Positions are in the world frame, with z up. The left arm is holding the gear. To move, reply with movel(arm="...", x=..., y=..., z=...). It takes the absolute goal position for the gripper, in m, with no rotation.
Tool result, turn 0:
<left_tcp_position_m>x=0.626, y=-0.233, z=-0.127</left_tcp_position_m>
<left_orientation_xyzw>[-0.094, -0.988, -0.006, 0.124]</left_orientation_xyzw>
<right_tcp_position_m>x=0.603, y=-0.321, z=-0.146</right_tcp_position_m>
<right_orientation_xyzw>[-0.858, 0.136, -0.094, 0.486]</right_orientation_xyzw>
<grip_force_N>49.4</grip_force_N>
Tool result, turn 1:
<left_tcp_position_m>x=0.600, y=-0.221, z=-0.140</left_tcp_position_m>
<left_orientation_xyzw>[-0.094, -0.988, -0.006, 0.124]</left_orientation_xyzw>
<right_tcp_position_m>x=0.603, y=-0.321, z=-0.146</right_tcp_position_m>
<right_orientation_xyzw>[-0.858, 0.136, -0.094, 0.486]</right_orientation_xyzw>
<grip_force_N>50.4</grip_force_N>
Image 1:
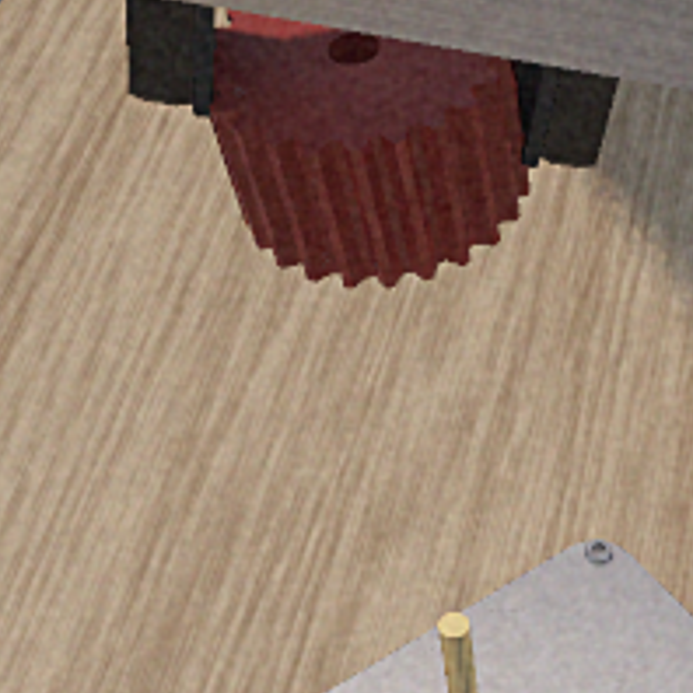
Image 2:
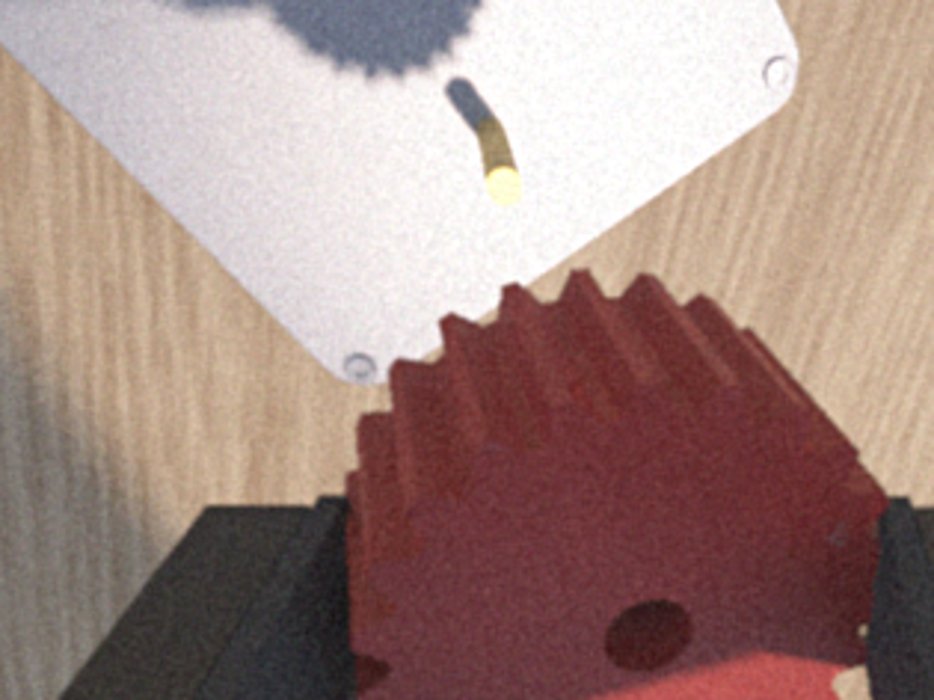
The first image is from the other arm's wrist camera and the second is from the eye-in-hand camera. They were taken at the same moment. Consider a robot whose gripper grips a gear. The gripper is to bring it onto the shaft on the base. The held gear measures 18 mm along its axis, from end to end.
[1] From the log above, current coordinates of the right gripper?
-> x=0.603, y=-0.321, z=-0.146
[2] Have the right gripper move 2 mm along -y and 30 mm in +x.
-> movel(arm="right", x=0.633, y=-0.323, z=-0.146)
